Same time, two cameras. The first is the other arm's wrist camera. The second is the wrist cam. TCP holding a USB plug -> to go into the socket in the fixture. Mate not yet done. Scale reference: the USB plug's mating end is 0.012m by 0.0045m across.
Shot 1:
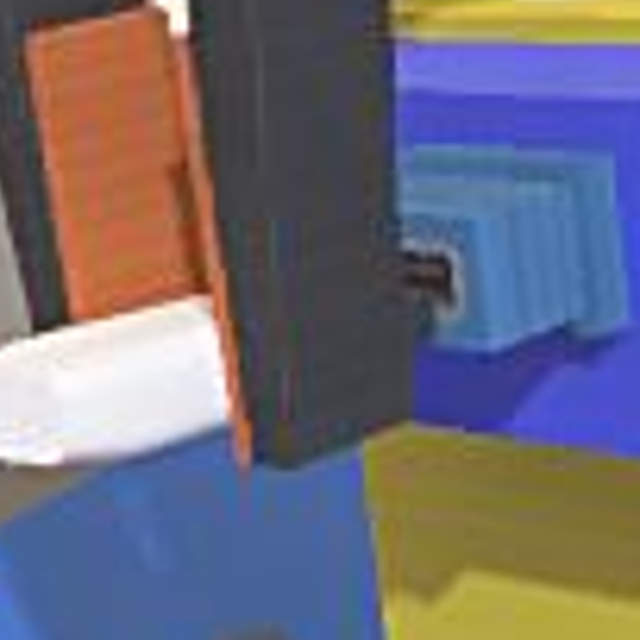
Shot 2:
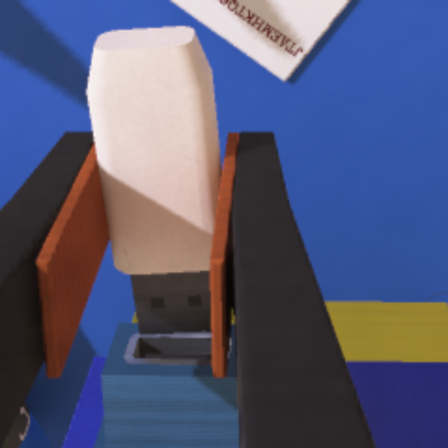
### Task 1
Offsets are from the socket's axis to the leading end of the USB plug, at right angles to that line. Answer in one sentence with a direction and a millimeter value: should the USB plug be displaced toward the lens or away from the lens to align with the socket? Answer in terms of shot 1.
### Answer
It should be displaced 1.0 mm toward the lens.
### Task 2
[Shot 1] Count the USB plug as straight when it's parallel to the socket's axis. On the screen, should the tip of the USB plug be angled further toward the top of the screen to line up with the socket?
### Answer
Yes
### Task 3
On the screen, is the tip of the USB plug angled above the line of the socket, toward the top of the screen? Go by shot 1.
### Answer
No
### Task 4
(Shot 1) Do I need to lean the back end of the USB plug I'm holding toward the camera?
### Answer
No.
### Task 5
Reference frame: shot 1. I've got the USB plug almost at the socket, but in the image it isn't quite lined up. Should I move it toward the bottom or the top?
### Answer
top
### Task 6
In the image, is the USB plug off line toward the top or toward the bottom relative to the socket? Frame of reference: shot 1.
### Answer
Toward the bottom
